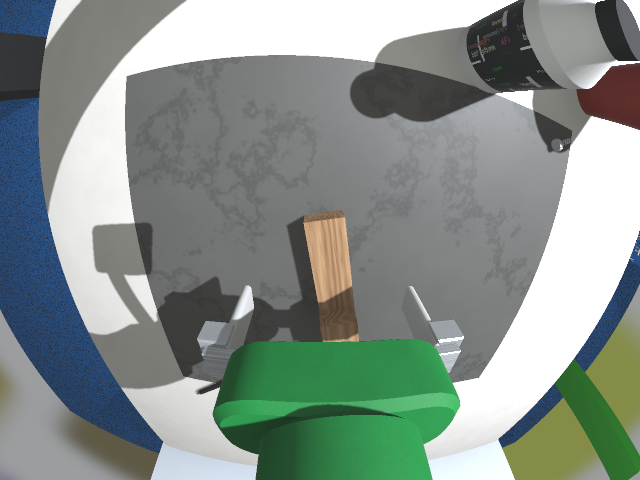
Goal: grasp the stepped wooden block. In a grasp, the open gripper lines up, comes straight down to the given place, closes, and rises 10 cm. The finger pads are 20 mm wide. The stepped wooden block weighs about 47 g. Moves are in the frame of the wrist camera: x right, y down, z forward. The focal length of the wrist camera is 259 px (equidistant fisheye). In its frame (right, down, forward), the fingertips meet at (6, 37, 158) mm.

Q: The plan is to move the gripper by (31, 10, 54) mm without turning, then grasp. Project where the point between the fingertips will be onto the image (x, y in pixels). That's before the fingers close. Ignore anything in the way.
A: (364, 295)

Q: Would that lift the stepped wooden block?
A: Yes.

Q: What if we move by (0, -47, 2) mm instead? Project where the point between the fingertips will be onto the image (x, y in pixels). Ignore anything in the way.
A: (329, 223)

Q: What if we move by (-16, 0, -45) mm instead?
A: (298, 322)

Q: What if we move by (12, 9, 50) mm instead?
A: (341, 296)
